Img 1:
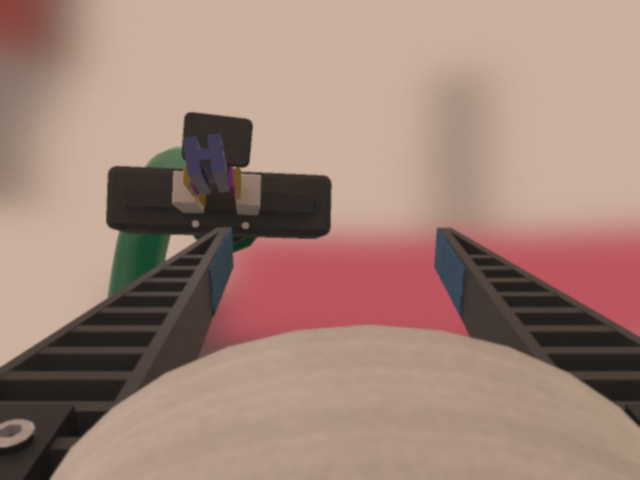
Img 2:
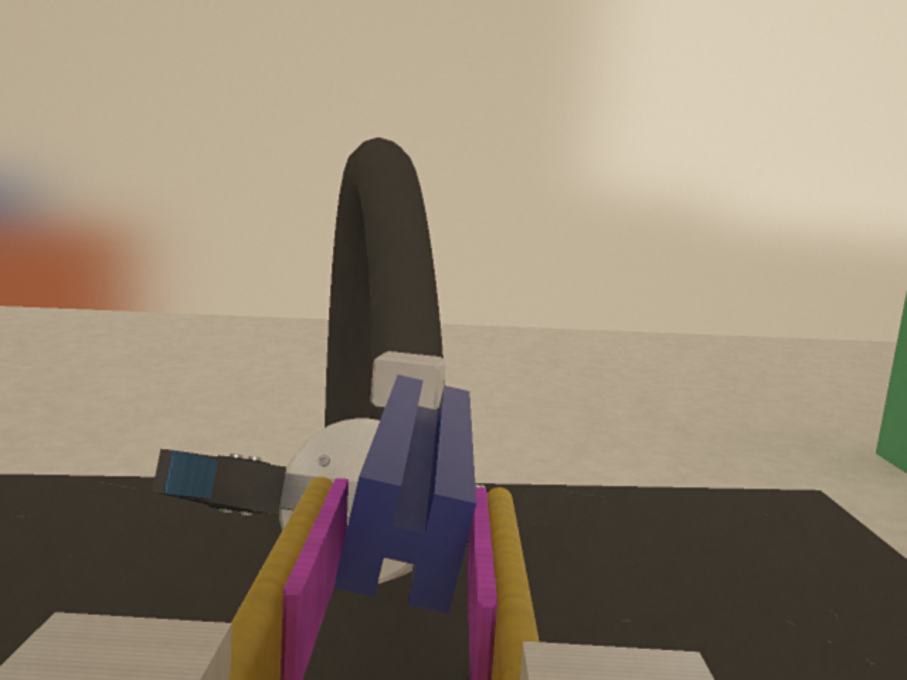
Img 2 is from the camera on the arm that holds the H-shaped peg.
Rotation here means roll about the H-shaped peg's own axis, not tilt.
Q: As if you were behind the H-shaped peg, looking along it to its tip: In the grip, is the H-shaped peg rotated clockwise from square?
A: yes
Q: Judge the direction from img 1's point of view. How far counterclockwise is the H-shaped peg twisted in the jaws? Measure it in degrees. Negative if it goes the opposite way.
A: 10
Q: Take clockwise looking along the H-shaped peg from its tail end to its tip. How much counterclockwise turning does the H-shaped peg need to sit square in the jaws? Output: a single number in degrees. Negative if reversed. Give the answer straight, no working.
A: 10
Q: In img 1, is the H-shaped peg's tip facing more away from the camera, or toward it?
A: toward
